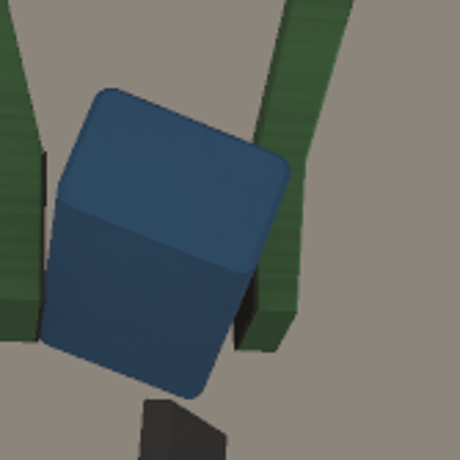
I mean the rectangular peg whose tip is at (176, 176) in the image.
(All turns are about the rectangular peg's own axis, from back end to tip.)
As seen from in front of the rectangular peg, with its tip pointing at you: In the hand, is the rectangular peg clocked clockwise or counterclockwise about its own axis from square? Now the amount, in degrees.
20° clockwise

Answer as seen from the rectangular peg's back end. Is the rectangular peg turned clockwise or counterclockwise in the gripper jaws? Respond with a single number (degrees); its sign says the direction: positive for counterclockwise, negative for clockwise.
20
